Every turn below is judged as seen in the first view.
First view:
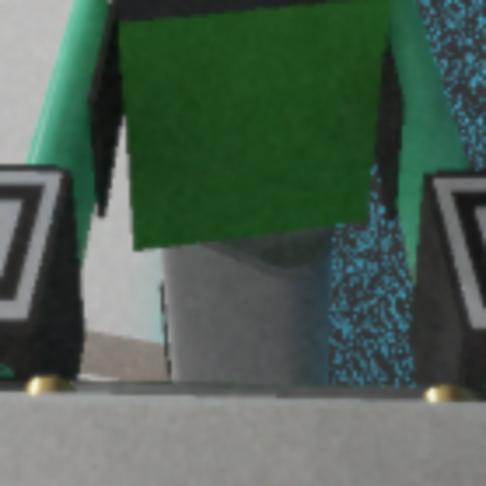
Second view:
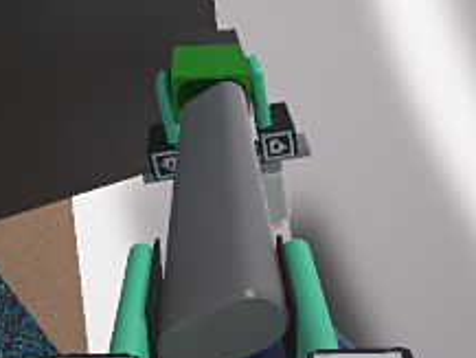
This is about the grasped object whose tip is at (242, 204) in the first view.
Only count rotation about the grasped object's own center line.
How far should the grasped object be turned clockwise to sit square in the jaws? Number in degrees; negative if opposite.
-31
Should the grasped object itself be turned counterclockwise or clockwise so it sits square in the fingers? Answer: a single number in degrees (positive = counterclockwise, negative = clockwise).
31
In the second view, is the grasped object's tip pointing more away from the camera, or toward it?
Away
